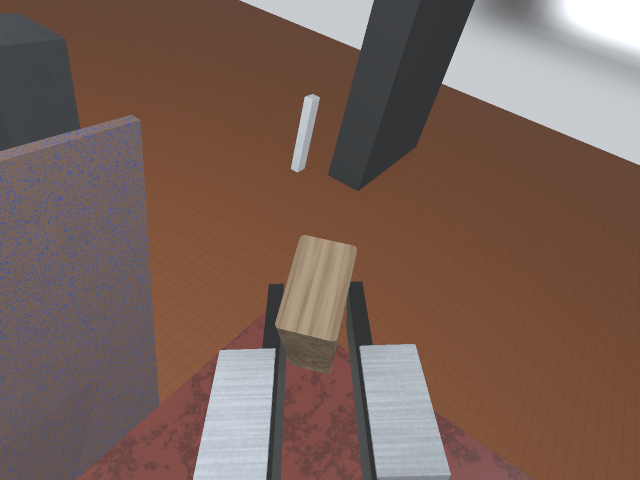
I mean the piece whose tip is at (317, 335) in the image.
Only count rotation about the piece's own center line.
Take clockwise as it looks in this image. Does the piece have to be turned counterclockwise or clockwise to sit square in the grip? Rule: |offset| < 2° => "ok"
Counterclockwise
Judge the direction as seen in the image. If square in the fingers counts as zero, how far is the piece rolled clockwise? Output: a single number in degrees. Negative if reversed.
+15
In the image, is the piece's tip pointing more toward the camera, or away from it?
Away
